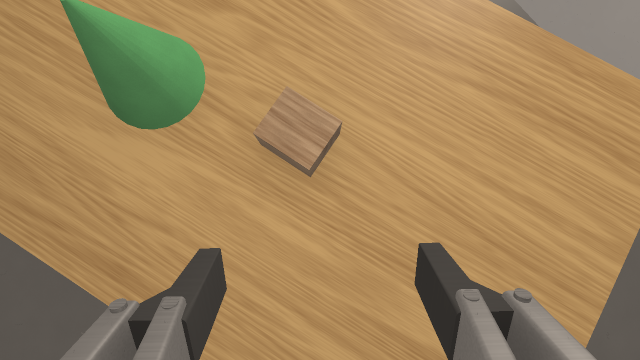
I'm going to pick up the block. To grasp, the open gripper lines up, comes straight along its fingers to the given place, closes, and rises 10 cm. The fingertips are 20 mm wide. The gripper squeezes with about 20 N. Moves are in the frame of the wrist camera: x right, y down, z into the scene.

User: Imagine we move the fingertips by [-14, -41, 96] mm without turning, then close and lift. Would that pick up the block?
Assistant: No.

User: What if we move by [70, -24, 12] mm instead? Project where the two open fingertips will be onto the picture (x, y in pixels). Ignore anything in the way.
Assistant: [393, 207] and [569, 203]

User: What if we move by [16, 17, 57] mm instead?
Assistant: [282, 271] and [415, 268]

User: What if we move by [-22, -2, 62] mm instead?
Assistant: [217, 236] and [347, 233]

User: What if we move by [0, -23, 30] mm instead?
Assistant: [242, 206] and [398, 202]

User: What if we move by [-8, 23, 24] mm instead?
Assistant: [223, 303] and [385, 299]

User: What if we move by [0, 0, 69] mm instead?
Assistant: [257, 238] and [382, 234]

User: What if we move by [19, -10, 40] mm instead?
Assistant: [282, 228] and [428, 224]
